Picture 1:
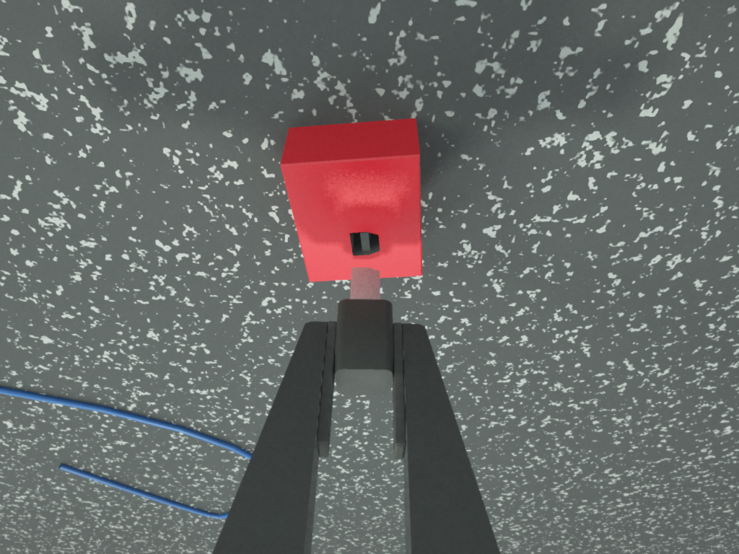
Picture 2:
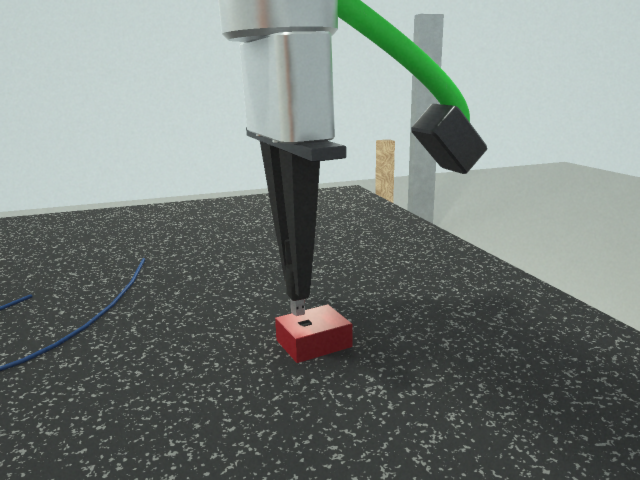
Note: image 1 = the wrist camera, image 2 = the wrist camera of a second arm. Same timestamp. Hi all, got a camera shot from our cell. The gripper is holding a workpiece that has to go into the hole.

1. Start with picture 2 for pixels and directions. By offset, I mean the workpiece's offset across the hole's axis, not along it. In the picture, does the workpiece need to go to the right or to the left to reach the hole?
It needs to go to the right.

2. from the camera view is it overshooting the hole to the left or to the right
to the left

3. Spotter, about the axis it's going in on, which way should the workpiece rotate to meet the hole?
Counterclockwise

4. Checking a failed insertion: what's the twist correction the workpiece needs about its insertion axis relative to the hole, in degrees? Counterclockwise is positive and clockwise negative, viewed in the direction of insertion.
5.9°

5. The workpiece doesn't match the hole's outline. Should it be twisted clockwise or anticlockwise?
anticlockwise

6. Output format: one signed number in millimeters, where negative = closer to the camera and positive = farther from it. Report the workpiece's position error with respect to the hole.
-1.7
